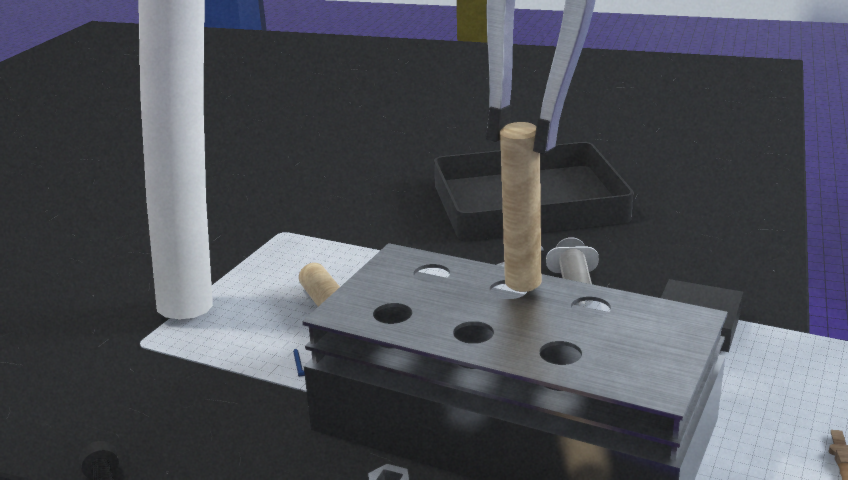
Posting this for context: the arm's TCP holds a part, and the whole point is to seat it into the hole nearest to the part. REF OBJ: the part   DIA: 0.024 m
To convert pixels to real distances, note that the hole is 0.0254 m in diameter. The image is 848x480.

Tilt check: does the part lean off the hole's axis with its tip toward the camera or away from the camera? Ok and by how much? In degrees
Away, 1 degree
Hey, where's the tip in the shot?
(523, 283)
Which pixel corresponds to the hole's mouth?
(508, 289)
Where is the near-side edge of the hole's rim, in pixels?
(508, 299)
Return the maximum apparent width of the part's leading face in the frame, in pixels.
30 px
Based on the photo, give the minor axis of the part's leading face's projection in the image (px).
16 px
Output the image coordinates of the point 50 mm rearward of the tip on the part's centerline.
(521, 217)
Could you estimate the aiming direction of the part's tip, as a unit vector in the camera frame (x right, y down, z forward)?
[0.07, 0.87, 0.49]
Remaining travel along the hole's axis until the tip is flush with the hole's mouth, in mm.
3.9 mm
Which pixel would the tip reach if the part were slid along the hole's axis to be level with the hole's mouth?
(523, 289)
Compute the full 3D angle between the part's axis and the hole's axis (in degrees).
2 degrees
